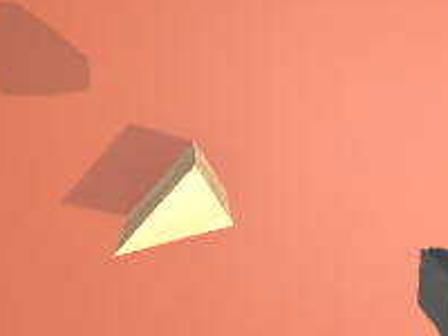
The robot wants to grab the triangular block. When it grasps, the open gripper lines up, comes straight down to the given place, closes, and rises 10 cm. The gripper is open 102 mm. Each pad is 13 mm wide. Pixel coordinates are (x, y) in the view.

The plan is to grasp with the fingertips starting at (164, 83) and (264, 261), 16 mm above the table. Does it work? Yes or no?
Yes
